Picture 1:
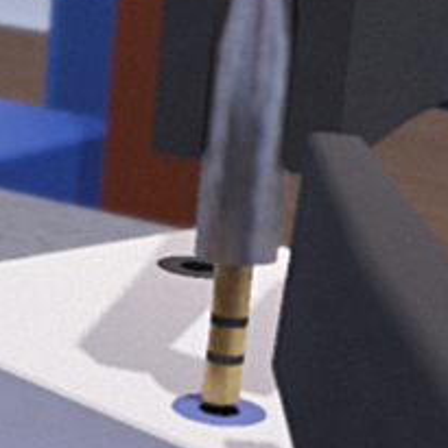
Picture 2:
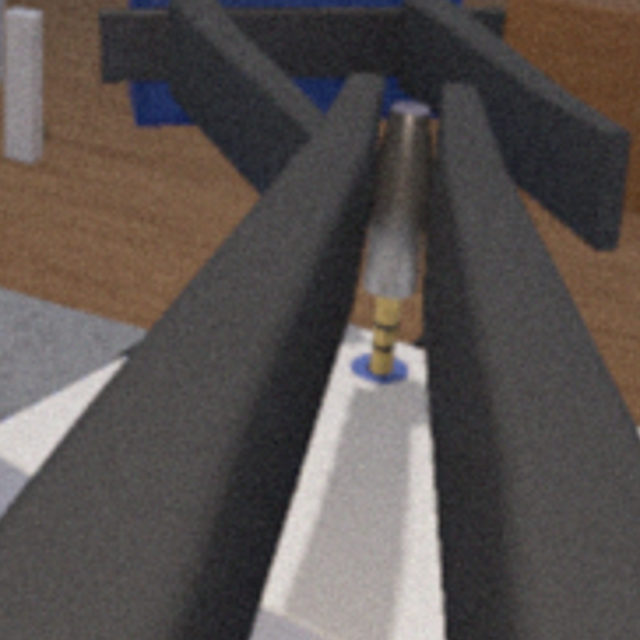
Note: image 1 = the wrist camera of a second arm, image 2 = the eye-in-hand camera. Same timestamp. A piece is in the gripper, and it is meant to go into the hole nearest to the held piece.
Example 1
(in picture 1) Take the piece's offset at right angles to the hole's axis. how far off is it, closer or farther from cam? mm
farther, 1.1 mm
